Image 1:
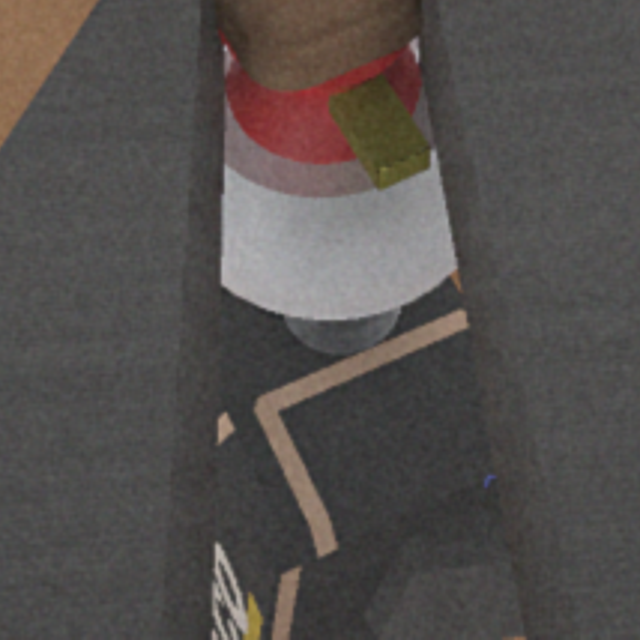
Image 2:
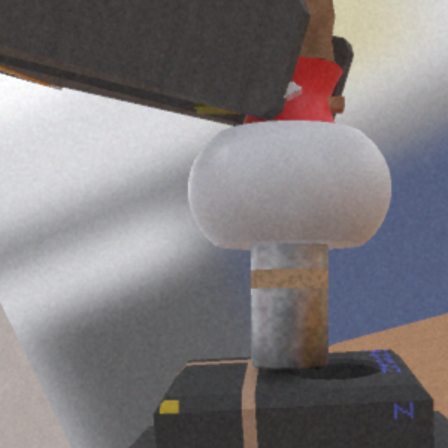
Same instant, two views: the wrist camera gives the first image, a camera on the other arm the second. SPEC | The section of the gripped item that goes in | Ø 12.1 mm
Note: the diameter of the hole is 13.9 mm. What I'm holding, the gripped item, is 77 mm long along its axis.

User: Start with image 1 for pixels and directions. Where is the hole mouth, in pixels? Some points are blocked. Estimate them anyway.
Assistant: [292, 252]
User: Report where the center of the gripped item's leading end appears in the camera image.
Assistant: [340, 299]
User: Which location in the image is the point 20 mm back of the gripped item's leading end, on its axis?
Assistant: [331, 185]
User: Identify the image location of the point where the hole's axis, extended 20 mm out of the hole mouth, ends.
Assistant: [306, 136]
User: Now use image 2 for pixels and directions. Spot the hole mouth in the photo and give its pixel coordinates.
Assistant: [335, 368]
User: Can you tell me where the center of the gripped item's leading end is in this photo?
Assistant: [290, 366]
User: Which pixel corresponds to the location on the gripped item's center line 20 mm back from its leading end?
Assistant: [289, 239]
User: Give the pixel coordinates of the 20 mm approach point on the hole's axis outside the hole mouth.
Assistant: [330, 243]
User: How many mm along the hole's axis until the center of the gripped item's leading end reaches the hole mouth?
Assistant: 1.1 mm
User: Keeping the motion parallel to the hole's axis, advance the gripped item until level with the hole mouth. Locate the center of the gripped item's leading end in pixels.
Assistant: [290, 373]
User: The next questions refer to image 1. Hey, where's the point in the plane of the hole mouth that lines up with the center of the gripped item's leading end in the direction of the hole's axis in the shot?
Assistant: [339, 305]
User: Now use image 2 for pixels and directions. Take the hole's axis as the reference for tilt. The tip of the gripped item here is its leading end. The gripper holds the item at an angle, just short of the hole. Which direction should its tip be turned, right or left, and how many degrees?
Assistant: Right, 2 degrees
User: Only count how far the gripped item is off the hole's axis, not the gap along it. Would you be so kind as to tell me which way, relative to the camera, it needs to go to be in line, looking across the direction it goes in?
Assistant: Away from the camera
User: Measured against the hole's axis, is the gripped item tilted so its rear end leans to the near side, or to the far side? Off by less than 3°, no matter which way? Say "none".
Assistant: far side
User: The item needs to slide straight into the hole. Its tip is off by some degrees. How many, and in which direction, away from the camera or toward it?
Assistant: 7 degrees, toward the camera.
